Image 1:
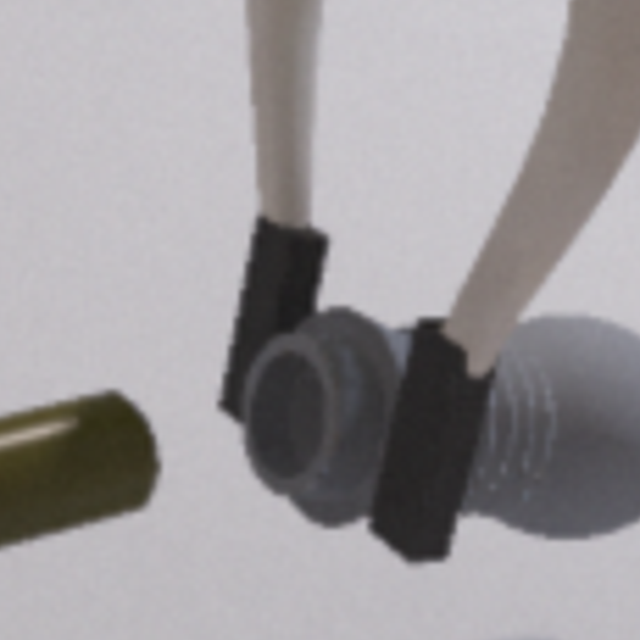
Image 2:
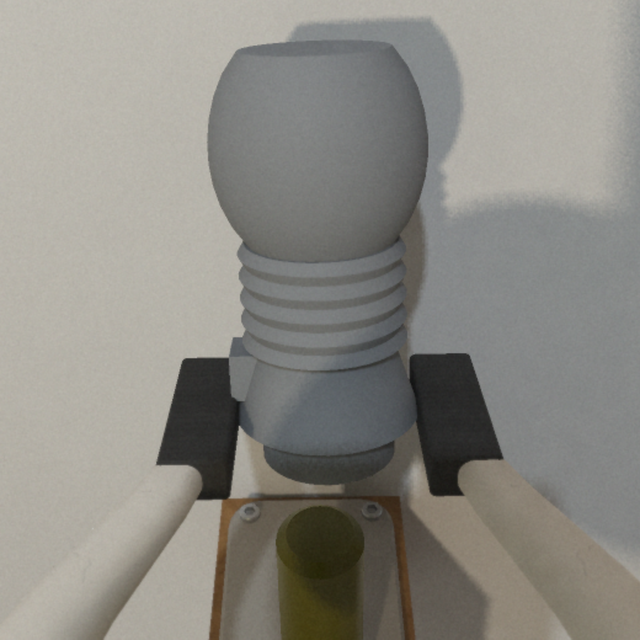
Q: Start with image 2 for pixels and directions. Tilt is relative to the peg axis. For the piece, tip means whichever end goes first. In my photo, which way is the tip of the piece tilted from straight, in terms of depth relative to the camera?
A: Toward the camera
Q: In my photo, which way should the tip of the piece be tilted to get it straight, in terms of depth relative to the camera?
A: Away from the camera
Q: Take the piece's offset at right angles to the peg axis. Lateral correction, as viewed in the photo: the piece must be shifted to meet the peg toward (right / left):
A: Left
